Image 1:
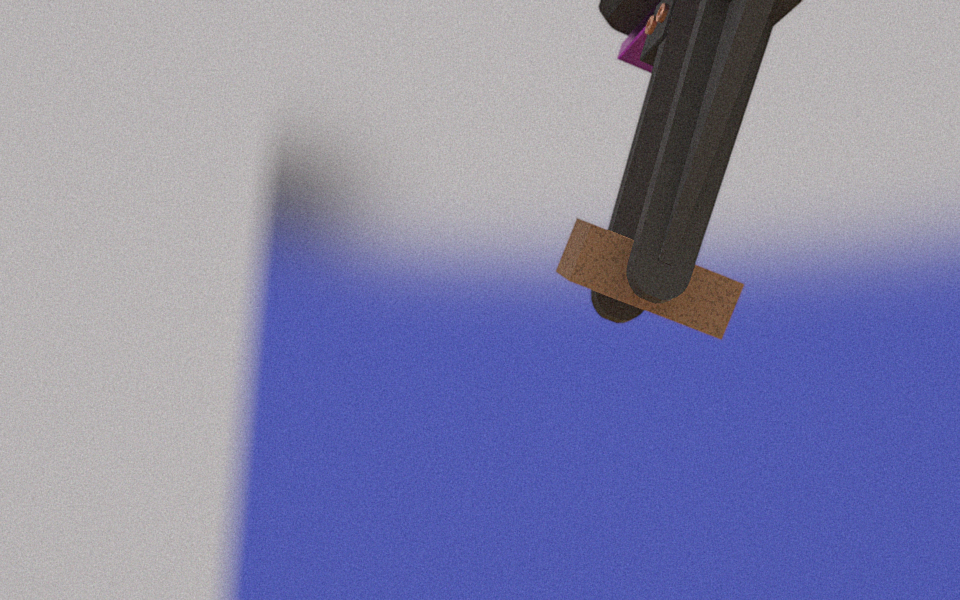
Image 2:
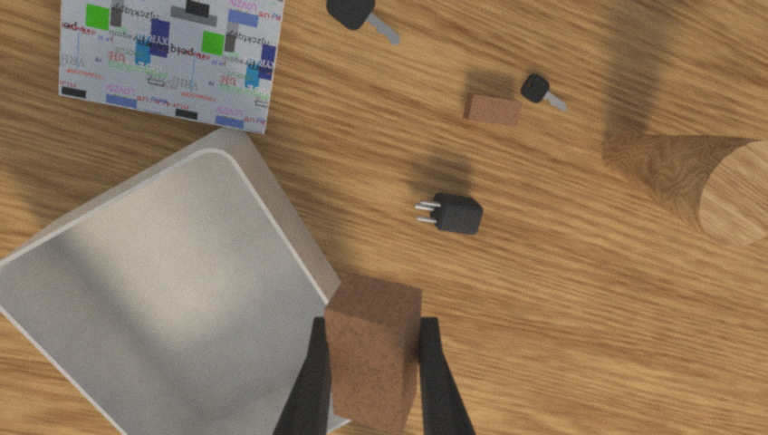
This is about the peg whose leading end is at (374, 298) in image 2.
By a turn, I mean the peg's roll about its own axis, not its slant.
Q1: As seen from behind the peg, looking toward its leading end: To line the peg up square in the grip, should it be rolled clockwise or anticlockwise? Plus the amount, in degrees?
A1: clockwise, 20°
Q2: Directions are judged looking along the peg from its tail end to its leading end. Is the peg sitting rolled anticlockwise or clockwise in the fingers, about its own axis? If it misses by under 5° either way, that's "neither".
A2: anticlockwise
